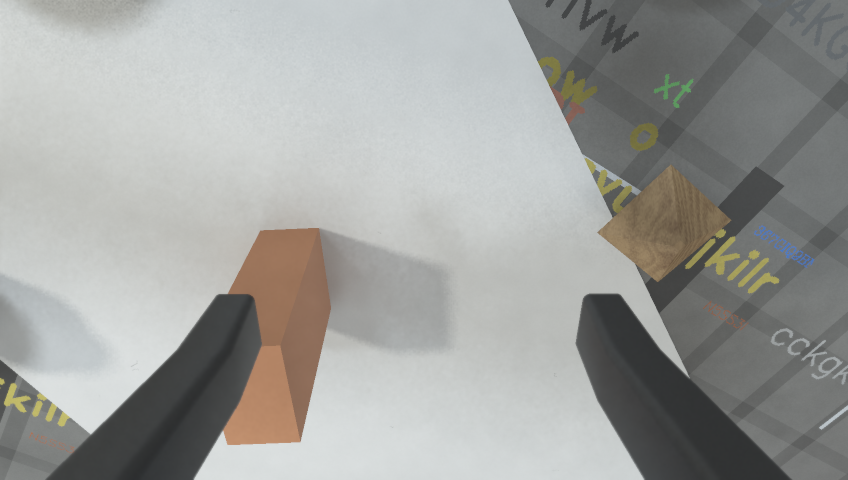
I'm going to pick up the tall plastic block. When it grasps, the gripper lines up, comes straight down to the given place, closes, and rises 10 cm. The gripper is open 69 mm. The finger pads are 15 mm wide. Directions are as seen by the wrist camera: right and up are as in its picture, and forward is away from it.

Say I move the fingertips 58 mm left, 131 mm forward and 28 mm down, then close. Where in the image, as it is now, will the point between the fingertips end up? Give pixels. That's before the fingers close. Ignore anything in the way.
(289, 343)

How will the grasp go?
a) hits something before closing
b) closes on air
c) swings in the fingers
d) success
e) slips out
d

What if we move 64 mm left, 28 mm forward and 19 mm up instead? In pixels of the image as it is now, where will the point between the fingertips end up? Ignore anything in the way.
(179, 234)

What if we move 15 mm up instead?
(419, 250)
